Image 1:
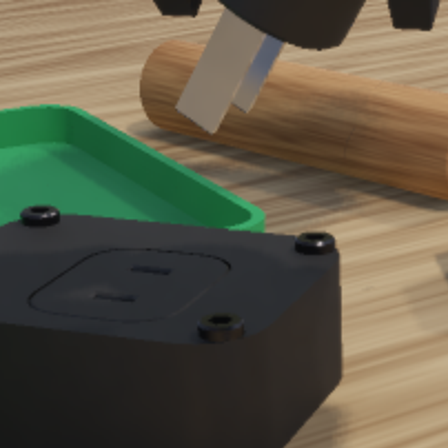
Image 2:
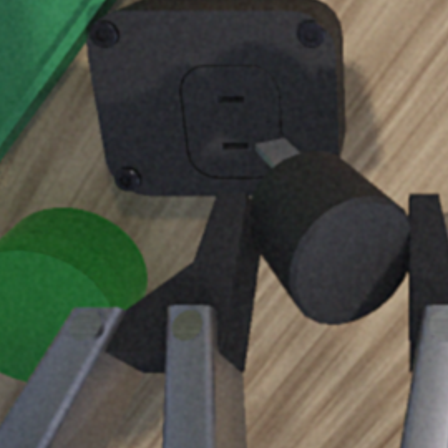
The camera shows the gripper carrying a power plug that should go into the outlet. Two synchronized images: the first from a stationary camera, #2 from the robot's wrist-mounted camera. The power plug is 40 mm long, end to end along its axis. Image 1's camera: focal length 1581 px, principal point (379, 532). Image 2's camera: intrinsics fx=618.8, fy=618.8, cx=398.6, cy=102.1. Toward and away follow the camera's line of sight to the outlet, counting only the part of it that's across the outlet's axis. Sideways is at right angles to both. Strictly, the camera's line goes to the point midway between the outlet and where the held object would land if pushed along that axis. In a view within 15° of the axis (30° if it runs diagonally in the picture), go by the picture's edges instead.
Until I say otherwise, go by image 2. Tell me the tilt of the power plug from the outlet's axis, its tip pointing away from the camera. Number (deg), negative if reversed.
17

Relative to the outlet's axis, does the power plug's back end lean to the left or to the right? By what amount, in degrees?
Right, 26 deg

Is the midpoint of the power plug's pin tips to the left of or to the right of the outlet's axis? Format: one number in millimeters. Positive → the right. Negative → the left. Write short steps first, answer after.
Tip at (271, 171), outlet at (232, 123)
Gap along the axis ≈ 27.5 mm
Pushed straight in, it lands at (292, 124)
Its miss has a component of 52.4 px to the right
Scale that way ≈ 3.97 px/mm
Offset = 52.4 / 3.97 = 13.2 mm
Final answer: 13.2
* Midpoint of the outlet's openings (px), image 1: (131, 282)
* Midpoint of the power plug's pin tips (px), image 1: (212, 111)
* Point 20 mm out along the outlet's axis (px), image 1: (120, 154)
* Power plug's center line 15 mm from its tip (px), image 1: (258, 21)
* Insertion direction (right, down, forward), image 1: [0.01, 0.88, 0.48]
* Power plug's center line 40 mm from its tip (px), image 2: (357, 263)
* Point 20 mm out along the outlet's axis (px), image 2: (209, 156)
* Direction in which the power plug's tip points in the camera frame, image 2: [-0.51, -0.28, 0.81]
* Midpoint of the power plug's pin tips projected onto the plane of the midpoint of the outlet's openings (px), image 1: (223, 293)

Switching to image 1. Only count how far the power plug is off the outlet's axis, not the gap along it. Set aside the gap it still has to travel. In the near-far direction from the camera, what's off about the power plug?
It's too near the camera.

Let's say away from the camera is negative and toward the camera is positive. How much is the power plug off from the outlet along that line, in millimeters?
+6.8 mm

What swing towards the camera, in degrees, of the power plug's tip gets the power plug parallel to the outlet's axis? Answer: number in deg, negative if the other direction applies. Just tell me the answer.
14

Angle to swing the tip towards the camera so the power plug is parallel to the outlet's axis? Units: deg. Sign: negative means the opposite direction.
14
